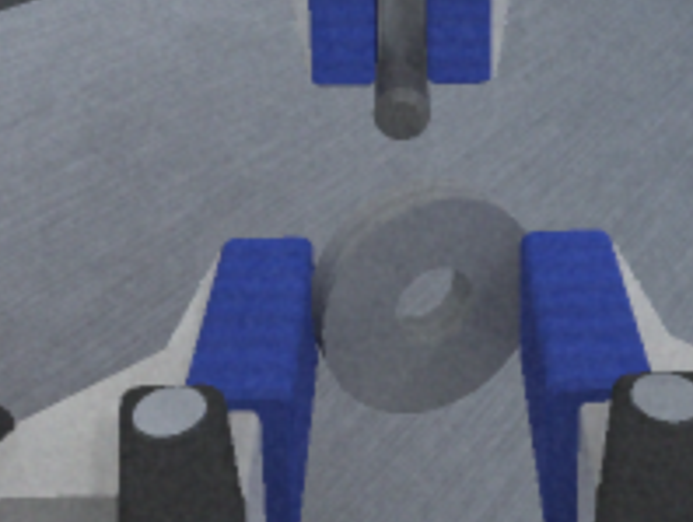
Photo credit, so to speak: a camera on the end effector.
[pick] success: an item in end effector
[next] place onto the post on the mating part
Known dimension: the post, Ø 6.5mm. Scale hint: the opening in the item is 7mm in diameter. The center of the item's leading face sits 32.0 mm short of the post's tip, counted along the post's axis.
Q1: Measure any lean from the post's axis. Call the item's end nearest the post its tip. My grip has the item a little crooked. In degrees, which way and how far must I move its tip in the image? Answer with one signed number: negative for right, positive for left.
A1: -21.2°
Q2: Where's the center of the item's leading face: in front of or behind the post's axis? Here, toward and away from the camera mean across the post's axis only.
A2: in front
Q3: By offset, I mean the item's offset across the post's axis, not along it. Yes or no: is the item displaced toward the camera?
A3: Yes
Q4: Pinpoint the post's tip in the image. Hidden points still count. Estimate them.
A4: (401, 118)
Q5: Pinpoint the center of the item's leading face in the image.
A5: (416, 280)
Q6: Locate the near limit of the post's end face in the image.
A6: (401, 101)
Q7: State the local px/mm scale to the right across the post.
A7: 8.9
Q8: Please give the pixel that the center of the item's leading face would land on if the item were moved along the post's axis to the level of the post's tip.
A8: (413, 110)
